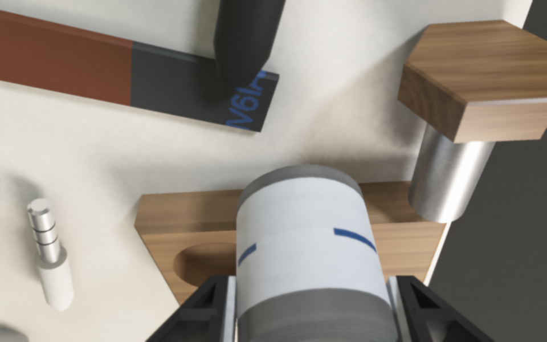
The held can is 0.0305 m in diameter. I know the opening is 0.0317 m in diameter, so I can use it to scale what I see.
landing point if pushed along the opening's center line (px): (298, 192)
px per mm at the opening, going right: 3.2
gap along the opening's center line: 2.5 mm
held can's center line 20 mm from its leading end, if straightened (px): (302, 274)
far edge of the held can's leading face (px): (294, 230)
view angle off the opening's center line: 61°
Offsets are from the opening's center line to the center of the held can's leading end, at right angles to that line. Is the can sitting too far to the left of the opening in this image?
No
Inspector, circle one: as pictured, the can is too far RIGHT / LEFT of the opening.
Right
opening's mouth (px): (222, 269)
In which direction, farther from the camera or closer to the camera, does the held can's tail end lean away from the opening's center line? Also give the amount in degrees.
0°
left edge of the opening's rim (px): (172, 267)
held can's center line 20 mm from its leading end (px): (308, 274)
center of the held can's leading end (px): (298, 200)
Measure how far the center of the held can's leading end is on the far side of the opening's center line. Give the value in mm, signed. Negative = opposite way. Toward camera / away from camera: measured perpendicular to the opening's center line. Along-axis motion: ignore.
-39.6
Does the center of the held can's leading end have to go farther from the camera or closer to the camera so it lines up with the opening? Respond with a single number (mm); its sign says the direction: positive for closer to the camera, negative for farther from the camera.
-39.6
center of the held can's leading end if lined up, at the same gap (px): (222, 276)
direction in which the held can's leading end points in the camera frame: [-0.06, -0.75, 0.66]
